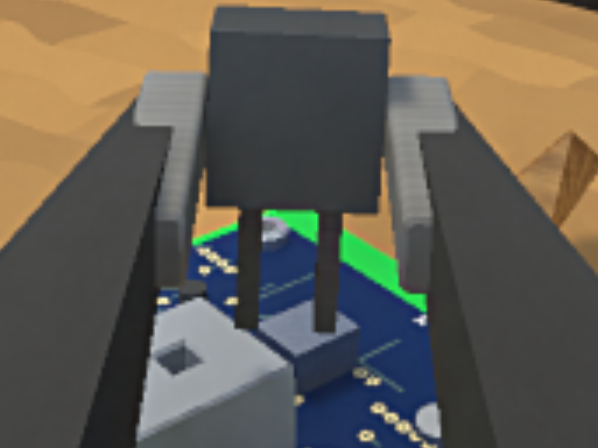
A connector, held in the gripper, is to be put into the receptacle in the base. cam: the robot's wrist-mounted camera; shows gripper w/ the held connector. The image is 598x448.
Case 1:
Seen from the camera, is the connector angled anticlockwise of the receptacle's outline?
No
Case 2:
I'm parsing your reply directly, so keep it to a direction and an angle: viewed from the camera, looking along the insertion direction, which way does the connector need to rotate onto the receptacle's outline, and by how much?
counterclockwise 38°
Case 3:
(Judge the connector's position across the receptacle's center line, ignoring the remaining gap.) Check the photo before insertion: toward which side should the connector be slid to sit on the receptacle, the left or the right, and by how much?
The left, 14.4 mm
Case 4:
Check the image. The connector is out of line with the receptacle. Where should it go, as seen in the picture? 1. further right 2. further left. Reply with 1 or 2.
2
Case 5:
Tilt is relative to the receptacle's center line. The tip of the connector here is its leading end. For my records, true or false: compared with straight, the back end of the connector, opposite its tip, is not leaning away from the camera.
False
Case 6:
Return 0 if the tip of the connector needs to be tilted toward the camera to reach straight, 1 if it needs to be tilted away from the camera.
1
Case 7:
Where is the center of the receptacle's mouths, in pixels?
(147, 370)
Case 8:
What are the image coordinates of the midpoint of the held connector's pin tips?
(285, 326)
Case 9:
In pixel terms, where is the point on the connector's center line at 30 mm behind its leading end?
(299, 46)
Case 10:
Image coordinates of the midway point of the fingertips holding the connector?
(296, 104)
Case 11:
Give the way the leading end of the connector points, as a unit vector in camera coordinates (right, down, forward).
[-0.05, 0.96, 0.27]
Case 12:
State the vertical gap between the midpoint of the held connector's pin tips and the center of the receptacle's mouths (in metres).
0.0050 m
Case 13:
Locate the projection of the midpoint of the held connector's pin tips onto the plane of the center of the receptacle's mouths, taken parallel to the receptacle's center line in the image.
(285, 367)
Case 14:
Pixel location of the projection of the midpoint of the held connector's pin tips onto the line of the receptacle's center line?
(144, 329)
